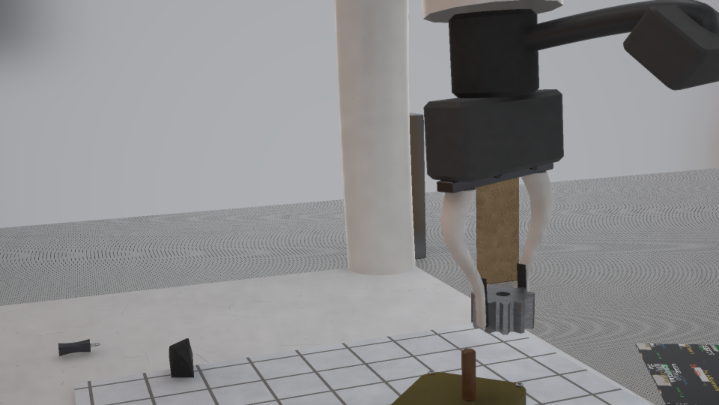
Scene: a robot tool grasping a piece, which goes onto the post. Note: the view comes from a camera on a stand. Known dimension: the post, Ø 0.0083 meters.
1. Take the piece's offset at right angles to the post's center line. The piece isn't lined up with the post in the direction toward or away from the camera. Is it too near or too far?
Too far

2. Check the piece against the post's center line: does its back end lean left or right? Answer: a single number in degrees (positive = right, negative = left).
1
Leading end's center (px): (502,323)
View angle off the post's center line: 71°
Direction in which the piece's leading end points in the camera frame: [0.03, 0.98, 0.20]

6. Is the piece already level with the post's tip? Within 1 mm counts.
No
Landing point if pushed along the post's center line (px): (502,341)
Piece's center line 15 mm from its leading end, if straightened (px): (502,298)
